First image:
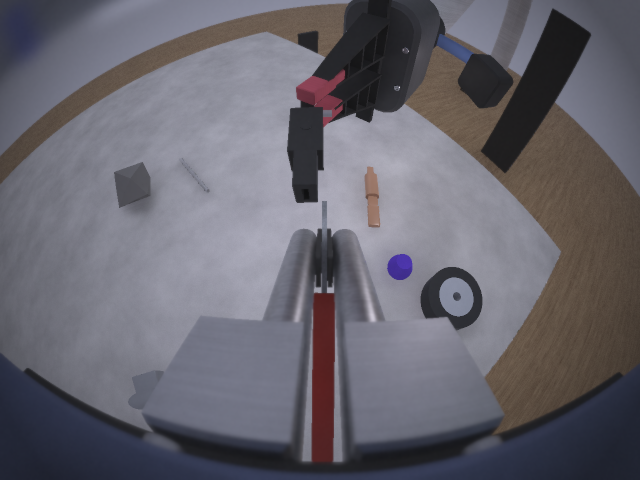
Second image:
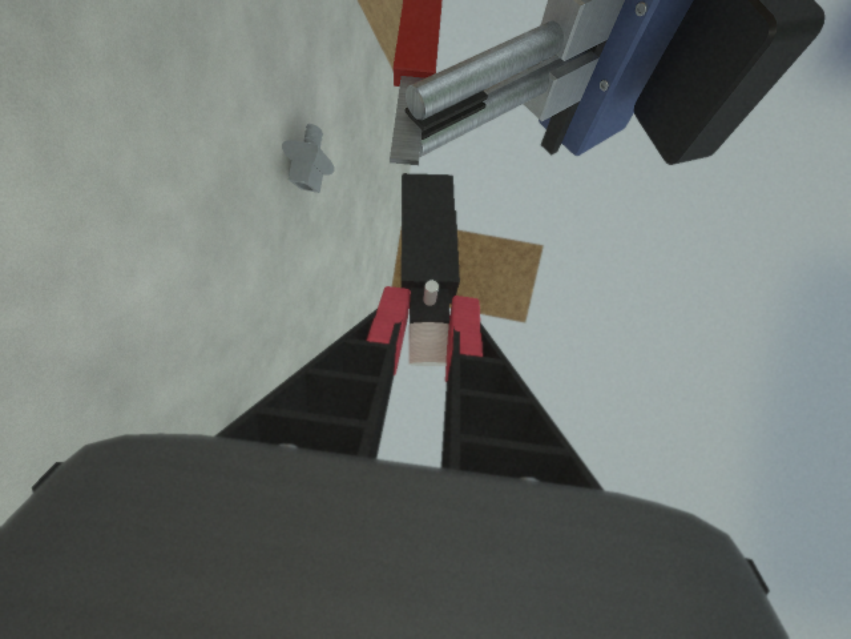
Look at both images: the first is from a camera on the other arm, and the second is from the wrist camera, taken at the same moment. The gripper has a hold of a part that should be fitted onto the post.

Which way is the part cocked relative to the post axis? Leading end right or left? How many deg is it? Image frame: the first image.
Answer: right, 1 degree

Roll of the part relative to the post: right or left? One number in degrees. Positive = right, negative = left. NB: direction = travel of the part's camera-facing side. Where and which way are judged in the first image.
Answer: 0

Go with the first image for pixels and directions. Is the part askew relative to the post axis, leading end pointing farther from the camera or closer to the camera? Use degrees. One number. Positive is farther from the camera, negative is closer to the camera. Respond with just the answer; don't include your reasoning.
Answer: 5

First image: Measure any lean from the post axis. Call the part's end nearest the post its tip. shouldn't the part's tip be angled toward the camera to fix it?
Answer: yes

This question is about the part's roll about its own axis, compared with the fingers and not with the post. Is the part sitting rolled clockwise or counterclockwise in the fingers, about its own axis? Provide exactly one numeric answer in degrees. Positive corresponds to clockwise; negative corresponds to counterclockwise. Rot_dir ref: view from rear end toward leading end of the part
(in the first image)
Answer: 1

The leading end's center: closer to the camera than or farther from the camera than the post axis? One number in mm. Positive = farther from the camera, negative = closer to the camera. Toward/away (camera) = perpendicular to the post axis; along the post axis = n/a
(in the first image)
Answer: -8.5
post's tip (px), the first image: [324, 206]
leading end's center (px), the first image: [305, 194]
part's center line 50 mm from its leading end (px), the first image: [307, 114]
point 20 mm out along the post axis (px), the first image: [324, 172]
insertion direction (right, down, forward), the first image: [-0.01, 0.94, -0.35]
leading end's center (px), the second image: [426, 183]
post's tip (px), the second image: [404, 161]
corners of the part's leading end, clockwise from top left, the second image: [401, 172], [453, 174], [450, 193], [401, 192]
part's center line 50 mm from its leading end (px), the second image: [429, 302]
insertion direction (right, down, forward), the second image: [0.07, -0.91, 0.40]
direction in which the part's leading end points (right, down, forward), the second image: [-0.01, -0.92, 0.39]
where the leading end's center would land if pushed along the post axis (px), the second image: [427, 180]
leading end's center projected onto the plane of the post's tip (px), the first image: [305, 197]
